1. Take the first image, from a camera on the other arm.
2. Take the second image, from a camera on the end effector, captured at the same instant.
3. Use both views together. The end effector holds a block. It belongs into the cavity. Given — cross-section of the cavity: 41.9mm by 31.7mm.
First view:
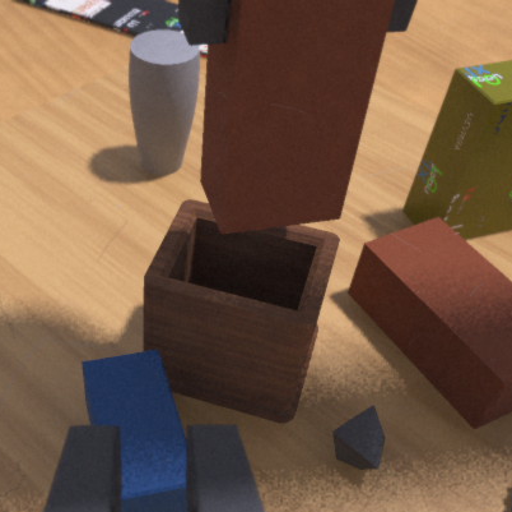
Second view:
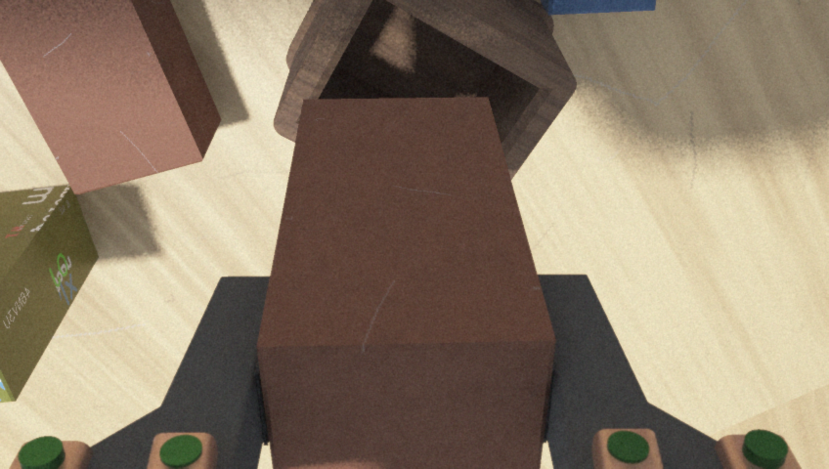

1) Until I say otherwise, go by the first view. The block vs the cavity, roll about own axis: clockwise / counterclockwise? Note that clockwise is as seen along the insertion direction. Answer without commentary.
counterclockwise
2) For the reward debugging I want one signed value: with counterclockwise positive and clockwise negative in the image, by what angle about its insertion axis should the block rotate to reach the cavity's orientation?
-30°
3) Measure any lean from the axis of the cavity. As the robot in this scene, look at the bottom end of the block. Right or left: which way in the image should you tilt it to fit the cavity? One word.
left
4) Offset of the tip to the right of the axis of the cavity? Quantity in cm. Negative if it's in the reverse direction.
0.4
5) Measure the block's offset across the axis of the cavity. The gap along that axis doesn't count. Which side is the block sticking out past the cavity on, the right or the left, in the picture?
right
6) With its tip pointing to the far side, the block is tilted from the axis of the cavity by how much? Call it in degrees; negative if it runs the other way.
-1
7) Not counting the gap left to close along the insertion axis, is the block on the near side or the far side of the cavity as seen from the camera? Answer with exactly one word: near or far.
far
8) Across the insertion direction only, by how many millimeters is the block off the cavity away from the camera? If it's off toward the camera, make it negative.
+6 mm
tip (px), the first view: (267,201)
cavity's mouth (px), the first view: (244,256)
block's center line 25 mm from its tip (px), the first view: (279,125)
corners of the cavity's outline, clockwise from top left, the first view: (197,212), (318,241), (298,306), (167,272)
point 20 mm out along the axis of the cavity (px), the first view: (253,206)
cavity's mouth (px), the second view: (423,105)
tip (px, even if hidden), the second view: (396,156)
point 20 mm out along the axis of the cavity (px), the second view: (426,143)
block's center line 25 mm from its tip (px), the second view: (399,219)
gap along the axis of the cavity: 1.8 cm
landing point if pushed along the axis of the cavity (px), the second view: (396,121)
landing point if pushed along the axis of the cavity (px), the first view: (259,247)
